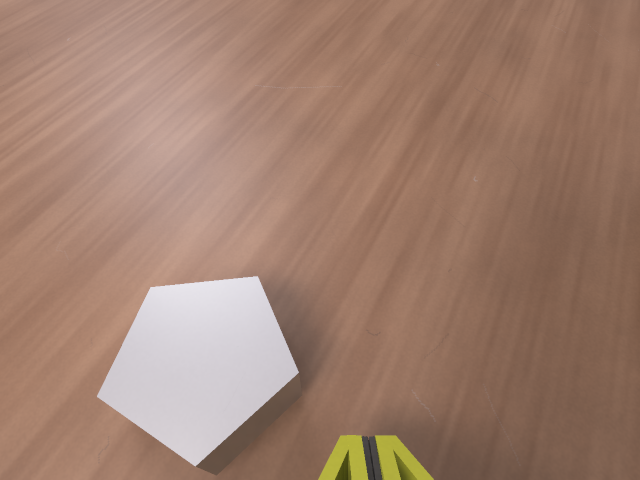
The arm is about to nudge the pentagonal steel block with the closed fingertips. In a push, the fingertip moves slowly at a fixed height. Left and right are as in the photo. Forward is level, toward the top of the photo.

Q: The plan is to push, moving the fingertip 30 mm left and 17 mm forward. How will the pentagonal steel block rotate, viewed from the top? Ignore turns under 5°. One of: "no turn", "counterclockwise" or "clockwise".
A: no turn
